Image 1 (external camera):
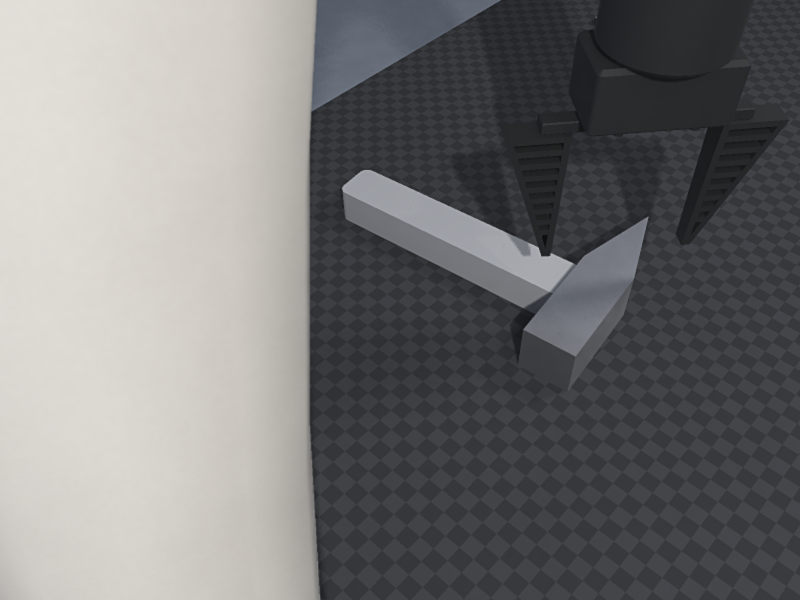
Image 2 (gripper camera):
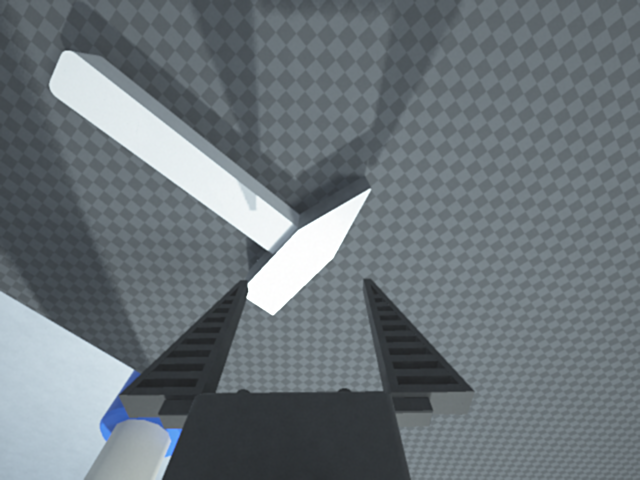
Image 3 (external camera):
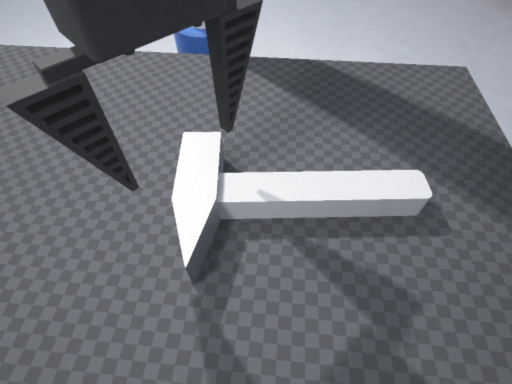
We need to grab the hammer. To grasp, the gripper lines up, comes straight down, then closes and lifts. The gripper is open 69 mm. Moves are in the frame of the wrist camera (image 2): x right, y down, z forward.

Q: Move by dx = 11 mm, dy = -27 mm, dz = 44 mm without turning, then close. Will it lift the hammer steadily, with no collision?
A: No.

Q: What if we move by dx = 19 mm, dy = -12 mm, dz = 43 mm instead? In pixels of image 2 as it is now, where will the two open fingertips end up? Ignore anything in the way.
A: (288, 261) and (380, 260)

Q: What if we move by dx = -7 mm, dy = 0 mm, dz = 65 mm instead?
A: (258, 273) and (343, 272)
